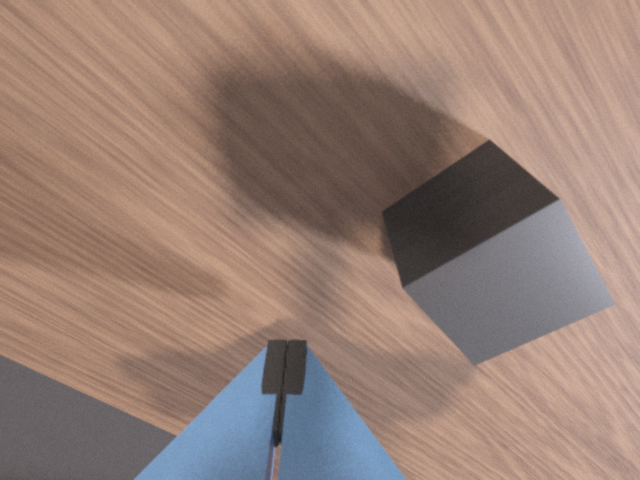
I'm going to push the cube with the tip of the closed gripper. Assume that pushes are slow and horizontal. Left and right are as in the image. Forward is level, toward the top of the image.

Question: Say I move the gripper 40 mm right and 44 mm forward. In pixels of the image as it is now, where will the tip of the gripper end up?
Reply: (459, 219)

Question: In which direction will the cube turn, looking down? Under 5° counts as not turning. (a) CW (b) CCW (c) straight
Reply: a

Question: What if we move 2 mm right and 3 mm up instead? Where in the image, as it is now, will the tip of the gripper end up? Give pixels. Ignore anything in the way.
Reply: (294, 355)

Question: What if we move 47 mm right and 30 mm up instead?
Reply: (490, 461)

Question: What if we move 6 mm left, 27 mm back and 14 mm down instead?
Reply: (279, 365)

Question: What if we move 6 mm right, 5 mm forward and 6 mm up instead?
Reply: (309, 354)
